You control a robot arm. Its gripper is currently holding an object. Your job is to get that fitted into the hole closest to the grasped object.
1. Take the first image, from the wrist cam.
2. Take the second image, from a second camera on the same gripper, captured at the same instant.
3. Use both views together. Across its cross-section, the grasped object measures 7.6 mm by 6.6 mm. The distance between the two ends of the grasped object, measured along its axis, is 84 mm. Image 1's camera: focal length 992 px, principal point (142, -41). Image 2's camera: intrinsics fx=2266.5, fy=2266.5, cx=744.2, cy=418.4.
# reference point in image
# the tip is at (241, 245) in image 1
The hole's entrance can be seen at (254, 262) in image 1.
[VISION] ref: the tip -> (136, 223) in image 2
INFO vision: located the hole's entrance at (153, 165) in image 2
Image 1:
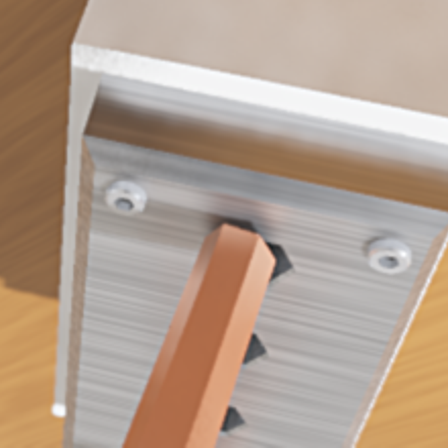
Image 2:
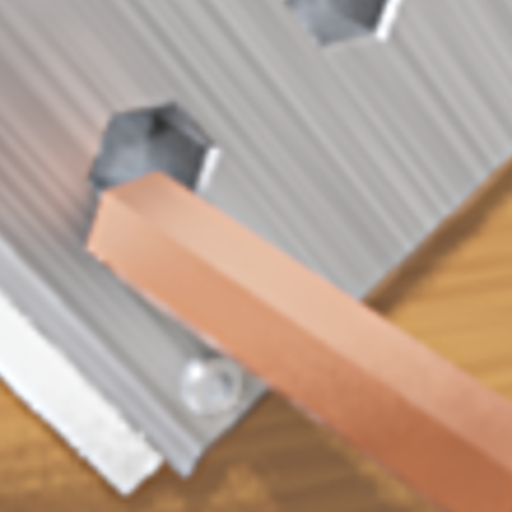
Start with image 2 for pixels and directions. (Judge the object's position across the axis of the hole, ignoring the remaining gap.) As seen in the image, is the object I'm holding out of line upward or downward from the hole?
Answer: downward

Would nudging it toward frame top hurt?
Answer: No

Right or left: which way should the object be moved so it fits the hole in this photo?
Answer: right

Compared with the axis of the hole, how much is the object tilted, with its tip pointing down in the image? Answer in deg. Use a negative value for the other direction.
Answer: -7

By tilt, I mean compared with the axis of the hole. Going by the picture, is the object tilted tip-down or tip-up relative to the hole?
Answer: tip-up

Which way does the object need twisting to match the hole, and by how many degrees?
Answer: Clockwise, 4°

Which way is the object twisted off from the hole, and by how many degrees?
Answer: Counterclockwise, 4°

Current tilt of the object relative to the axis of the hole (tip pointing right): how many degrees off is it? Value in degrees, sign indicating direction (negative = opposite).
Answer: -7

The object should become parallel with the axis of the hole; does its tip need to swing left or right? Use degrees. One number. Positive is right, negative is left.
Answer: 7
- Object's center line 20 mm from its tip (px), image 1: (176, 424)
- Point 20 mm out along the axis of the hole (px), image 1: (229, 446)
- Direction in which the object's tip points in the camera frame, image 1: [0.36, -0.60, 0.71]
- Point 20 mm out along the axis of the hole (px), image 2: (295, 259)
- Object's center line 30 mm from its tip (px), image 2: (419, 420)
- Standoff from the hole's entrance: 1 mm
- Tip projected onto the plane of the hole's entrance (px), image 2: (132, 220)
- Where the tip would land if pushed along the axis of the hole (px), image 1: (241, 239)

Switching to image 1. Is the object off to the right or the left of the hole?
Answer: It's off to the left.
